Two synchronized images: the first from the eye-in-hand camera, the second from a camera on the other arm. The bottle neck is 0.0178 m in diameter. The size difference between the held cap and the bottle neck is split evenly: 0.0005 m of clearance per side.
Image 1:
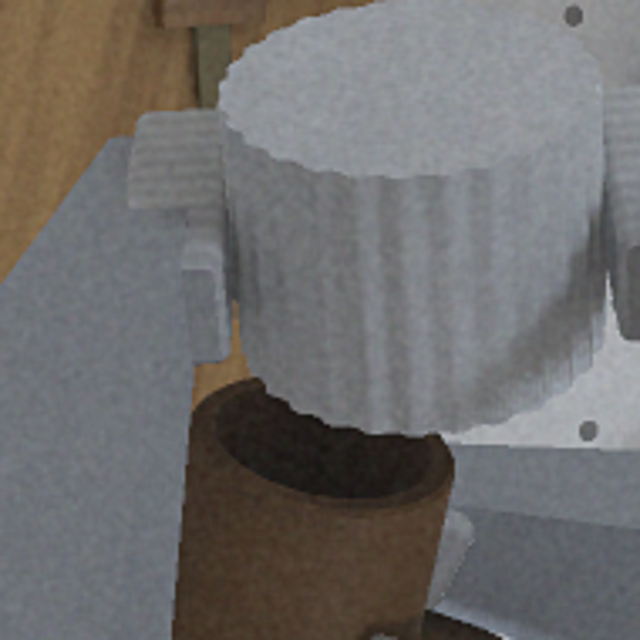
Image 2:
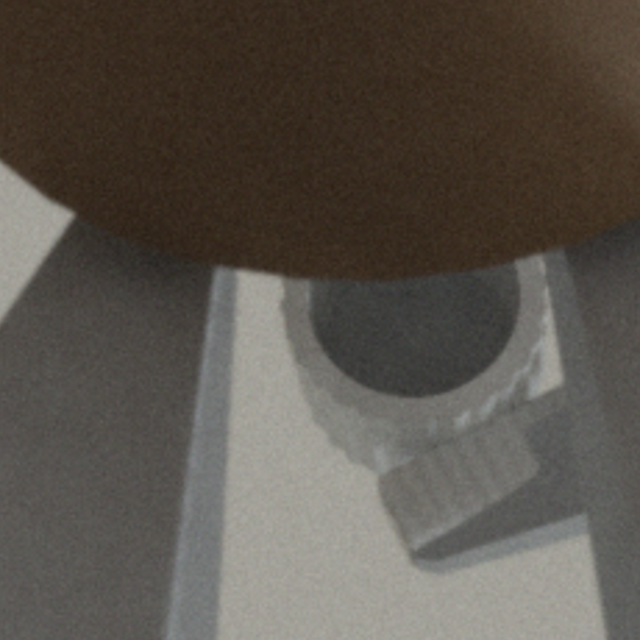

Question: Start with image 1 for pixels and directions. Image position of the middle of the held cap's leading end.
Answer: [422, 324]
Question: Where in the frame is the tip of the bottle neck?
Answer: [323, 438]
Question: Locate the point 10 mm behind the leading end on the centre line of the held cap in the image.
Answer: [415, 190]
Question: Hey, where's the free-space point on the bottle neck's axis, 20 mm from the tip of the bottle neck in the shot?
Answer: [380, 158]
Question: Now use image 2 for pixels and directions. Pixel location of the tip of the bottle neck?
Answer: [385, 187]
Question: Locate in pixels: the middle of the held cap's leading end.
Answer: [413, 293]
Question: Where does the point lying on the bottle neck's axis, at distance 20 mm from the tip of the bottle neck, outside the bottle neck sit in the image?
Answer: [393, 327]
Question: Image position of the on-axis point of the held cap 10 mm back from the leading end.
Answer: [417, 333]
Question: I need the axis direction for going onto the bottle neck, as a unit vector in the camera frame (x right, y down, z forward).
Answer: [-0.05, -0.74, -0.67]
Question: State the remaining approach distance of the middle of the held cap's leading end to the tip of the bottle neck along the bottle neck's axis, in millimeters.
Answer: 9.2 mm
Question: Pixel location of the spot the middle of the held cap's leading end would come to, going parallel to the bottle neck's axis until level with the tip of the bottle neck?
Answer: [410, 226]
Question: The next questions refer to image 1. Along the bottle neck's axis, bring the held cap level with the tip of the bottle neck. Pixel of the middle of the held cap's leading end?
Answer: [395, 450]
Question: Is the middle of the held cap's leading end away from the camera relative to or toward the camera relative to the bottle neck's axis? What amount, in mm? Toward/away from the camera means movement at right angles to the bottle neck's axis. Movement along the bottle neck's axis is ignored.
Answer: away, 0.5 mm
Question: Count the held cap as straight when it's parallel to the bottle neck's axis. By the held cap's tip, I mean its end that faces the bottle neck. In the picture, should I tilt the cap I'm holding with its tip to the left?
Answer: Yes
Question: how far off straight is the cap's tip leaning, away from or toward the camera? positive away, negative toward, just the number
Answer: +10°
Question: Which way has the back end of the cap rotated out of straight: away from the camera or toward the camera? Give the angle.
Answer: Toward the camera, 10°
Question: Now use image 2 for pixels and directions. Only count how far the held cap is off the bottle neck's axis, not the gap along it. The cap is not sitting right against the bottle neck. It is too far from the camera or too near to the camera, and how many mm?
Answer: Too near to the camera, by 4.4 mm.
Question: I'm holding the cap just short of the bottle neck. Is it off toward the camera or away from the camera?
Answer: It's off toward the camera.
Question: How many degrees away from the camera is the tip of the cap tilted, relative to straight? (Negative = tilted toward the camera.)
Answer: -16°
